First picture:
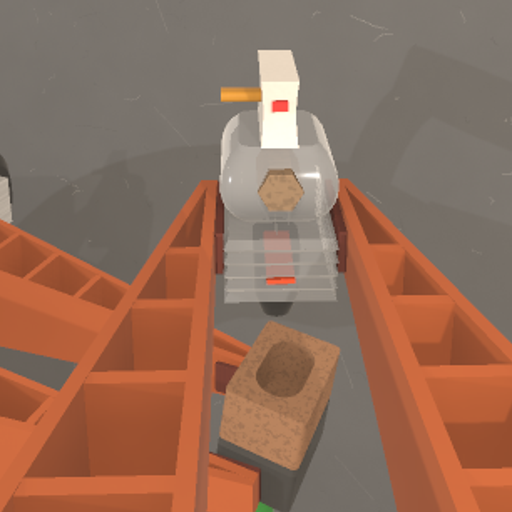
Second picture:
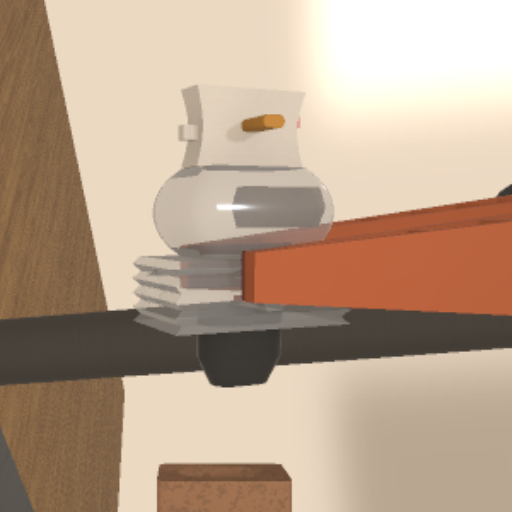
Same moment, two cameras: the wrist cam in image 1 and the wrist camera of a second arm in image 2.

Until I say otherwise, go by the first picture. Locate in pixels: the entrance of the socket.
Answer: x=285, y=367
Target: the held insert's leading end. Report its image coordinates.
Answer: x=275, y=299
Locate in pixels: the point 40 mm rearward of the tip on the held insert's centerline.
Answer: x=276, y=104
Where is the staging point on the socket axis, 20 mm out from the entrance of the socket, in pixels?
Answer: x=301, y=285
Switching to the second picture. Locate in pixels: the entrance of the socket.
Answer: x=222, y=471
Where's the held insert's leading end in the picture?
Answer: x=238, y=382
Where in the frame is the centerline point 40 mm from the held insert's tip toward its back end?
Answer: x=242, y=140
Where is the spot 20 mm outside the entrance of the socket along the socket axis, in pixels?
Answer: x=223, y=362
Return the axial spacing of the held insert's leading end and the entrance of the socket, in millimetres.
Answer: 16.6 mm
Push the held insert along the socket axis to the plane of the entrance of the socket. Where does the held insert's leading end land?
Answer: x=237, y=476
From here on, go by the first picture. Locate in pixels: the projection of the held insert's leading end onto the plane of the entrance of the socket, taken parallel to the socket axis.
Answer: x=263, y=368
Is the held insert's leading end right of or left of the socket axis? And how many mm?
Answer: Left, 4.4 mm
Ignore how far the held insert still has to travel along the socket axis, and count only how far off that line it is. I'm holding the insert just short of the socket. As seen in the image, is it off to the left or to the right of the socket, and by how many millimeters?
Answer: To the left, 4.4 mm
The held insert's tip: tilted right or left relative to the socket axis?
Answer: Right
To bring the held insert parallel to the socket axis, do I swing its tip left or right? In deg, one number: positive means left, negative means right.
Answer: +8
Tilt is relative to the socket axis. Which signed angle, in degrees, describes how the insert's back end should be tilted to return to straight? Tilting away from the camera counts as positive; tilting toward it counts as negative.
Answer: -2°
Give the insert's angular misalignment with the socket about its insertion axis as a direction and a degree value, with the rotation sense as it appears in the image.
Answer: anticlockwise 24 deg
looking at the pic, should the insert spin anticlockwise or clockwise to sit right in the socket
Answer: clockwise
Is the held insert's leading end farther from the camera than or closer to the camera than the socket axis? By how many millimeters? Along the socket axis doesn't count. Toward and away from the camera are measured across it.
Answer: Closer, 1.5 mm
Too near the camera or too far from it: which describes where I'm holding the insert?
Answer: Too near the camera.
